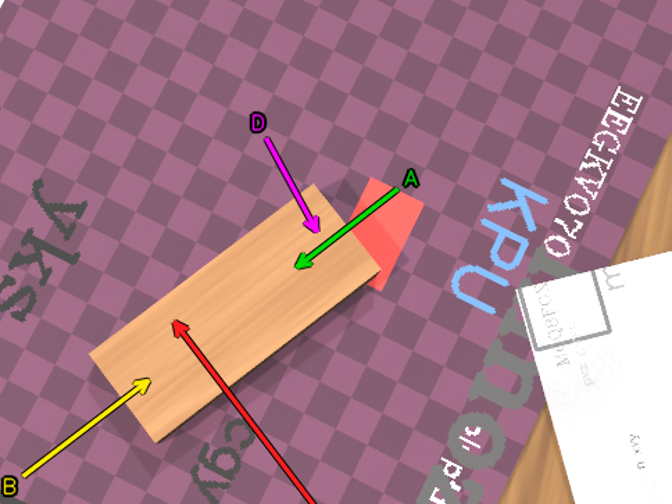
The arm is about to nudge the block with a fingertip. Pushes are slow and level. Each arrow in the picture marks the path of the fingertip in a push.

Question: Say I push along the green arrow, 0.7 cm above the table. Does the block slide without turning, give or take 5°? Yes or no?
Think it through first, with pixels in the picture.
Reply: The push goes from (396, 189) to (298, 266).
In the picture, it goes mostly left.
The center of mass is at (236, 314).
The push's line passes through the center of mass.
Pushing left, through the center of mass, slides it with almost no turn.
Answer: Yes
